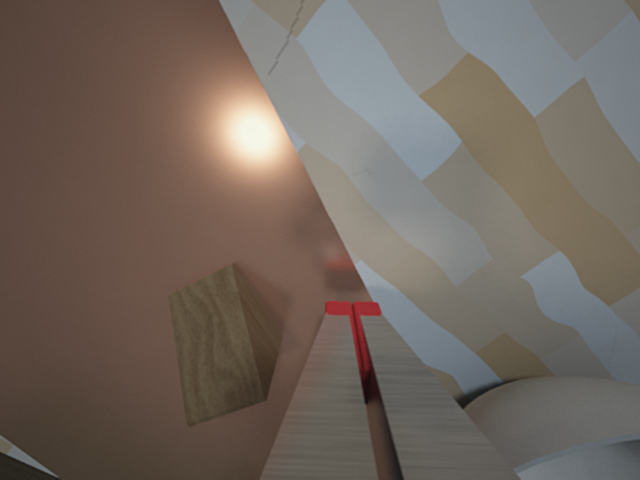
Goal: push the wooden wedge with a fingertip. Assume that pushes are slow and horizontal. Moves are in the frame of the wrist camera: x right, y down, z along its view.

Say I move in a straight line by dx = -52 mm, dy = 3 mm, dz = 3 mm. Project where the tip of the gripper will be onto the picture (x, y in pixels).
[226, 320]

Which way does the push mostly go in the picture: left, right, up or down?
left

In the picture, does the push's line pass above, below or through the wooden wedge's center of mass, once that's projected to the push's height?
Above it

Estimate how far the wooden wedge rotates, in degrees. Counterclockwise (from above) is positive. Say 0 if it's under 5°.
36
